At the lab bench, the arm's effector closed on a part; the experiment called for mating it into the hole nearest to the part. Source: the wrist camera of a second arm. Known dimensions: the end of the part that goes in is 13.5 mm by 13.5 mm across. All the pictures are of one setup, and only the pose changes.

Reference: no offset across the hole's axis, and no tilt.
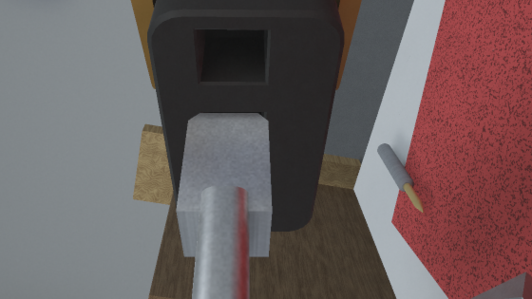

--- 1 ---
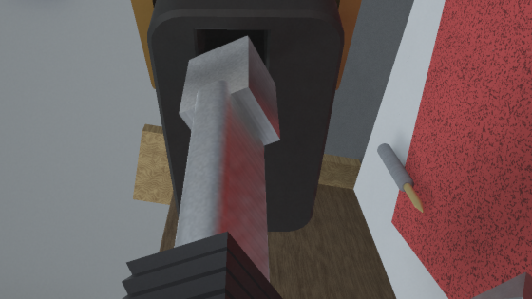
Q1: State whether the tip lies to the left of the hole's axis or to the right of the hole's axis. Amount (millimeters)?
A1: 0 mm
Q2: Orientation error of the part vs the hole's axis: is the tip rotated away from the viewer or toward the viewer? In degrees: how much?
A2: away, 7°
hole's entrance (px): (232, 58)
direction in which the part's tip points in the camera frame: [-0.01, -0.55, 0.83]

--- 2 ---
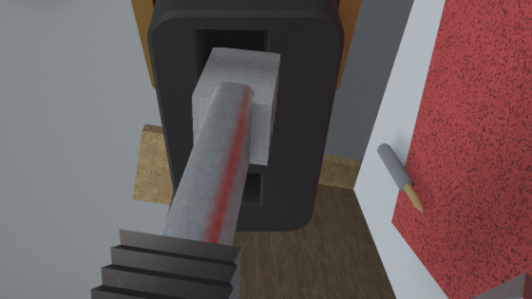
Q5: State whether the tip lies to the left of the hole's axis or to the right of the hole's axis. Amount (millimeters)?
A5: right, 3 mm
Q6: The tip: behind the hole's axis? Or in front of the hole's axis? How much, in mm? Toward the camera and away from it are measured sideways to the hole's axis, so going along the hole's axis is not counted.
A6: 0 mm
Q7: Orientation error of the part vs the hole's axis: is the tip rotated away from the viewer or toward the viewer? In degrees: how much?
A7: away, 10°
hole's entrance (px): (232, 58)
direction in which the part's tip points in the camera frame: [0.14, -0.51, 0.85]

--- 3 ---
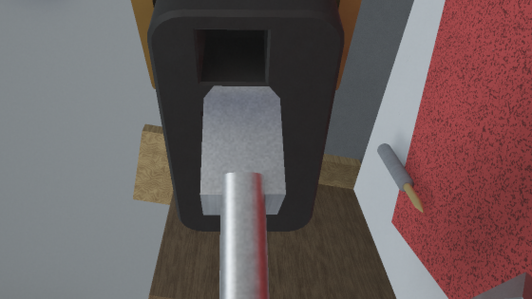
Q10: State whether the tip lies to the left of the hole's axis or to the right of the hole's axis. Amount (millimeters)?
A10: right, 2 mm
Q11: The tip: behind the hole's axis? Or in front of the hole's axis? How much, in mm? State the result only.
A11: in front, 2 mm
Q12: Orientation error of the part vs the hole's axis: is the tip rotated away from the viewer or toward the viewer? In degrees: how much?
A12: toward, 17°
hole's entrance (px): (232, 58)
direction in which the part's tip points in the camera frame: [-0.02, -0.85, 0.53]

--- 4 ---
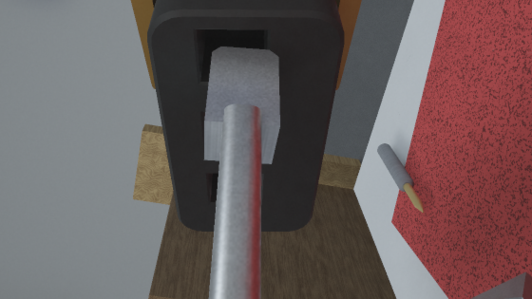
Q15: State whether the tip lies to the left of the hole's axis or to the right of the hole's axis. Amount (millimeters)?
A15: right, 2 mm
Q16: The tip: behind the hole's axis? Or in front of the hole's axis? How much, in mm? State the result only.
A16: behind, 1 mm
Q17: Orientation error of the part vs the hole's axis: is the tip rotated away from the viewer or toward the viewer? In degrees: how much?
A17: toward, 7°
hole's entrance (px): (232, 58)
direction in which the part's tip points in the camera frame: [0.02, -0.74, 0.68]

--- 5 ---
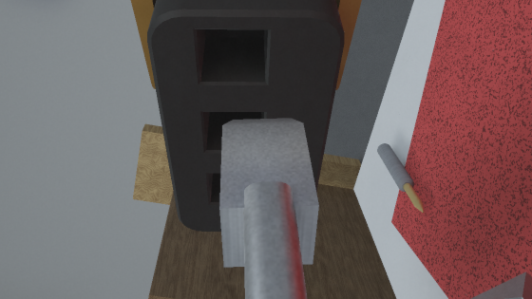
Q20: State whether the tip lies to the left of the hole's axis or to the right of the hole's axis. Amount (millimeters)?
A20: right, 6 mm
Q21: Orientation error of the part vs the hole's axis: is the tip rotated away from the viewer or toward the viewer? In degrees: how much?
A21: away, 8°
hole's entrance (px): (232, 58)
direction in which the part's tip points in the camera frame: [-0.03, -0.55, 0.84]

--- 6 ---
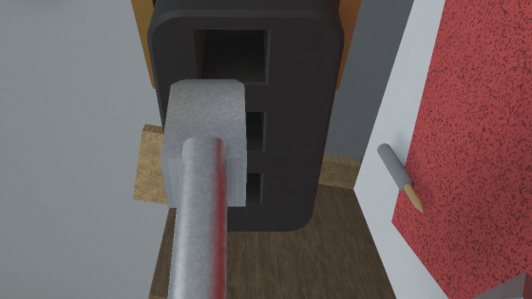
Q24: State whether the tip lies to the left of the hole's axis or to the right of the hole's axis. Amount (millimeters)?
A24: left, 4 mm
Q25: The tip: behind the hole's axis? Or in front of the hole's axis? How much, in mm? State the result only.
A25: behind, 1 mm
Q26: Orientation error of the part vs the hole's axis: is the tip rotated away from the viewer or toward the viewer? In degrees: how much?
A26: away, 1°
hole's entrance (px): (232, 58)
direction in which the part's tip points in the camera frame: [-0.04, -0.64, 0.77]

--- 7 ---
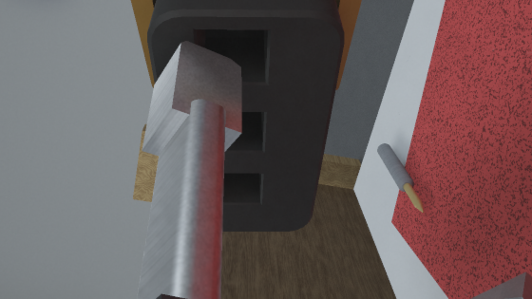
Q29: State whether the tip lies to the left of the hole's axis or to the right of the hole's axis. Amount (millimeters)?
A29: left, 7 mm
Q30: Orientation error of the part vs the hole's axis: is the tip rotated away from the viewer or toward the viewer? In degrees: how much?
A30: toward, 2°
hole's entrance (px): (232, 58)
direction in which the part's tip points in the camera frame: [-0.02, -0.68, 0.74]
